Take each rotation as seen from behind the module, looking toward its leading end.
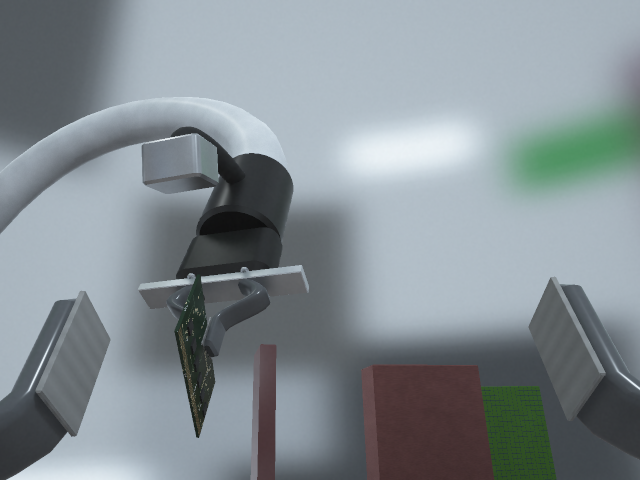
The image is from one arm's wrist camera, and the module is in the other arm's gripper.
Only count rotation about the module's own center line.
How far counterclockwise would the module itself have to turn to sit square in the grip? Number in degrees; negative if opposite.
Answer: -16
